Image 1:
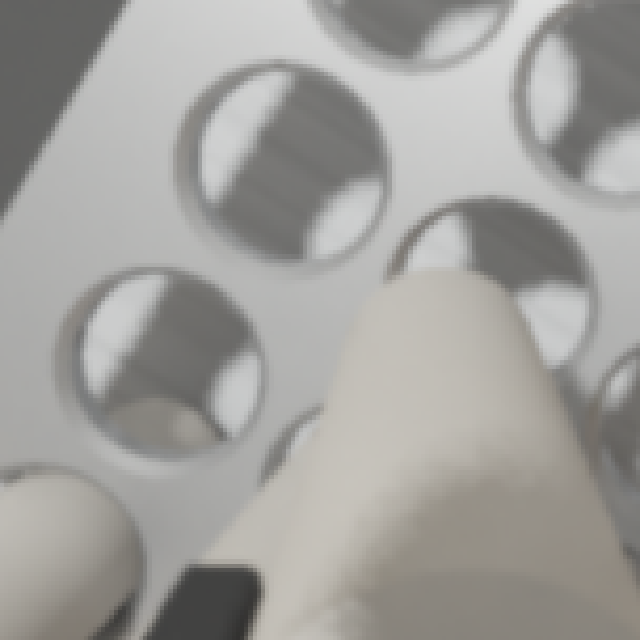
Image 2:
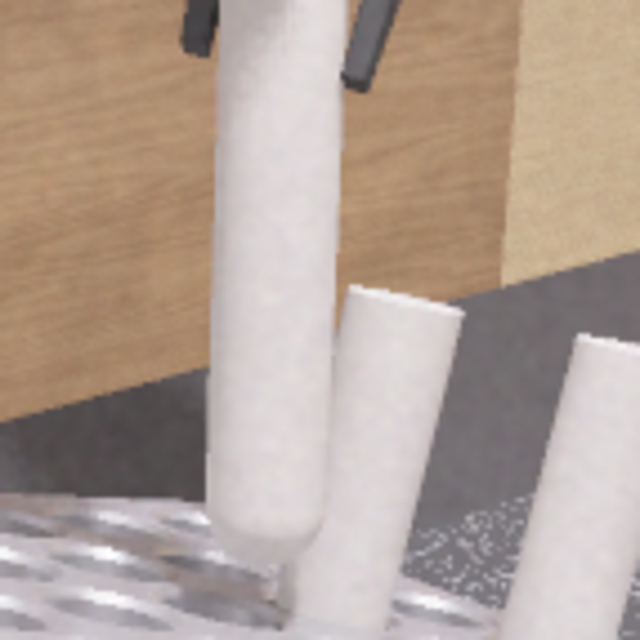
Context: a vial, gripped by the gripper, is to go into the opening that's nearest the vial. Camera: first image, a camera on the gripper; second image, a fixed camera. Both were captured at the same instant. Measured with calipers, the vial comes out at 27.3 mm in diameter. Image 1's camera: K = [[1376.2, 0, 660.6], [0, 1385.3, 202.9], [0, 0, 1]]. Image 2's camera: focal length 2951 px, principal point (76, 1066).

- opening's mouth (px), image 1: (490, 304)
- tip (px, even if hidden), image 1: (440, 345)
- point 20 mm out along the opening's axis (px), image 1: (470, 335)
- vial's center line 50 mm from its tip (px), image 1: (443, 428)
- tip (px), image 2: (263, 565)
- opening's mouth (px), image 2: (224, 608)
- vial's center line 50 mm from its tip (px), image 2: (271, 343)
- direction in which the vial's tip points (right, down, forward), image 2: [-0.01, 0.93, 0.36]
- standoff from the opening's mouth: 0.0111 m
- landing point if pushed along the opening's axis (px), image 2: (252, 612)
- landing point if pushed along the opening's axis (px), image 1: (452, 327)
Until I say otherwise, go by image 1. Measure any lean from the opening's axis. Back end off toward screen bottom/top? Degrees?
Toward screen top, 3.0°
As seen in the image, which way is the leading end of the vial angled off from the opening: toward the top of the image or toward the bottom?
bottom
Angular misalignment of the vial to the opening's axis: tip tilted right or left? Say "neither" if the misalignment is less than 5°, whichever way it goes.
left
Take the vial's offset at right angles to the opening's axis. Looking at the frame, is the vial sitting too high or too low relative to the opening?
Too low
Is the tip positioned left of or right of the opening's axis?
left
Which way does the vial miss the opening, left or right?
left
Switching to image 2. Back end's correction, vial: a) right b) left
a
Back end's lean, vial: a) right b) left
b
